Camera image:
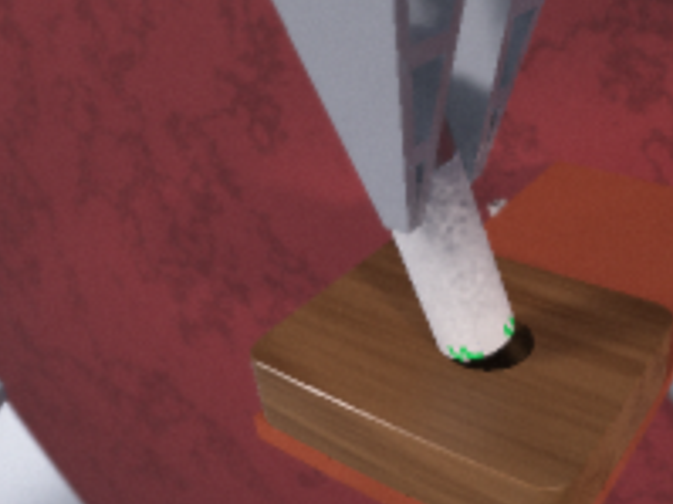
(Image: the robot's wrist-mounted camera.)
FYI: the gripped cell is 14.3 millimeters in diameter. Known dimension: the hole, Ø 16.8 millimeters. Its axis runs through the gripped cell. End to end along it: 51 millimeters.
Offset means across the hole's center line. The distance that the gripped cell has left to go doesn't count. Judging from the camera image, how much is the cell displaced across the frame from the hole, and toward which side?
2.1 mm toward the left
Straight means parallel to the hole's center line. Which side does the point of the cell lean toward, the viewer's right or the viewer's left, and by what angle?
The viewer's right, 15.1°
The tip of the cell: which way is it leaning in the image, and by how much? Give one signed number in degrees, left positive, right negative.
-15.1°
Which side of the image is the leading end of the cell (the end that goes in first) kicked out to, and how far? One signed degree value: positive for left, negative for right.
-15.1°
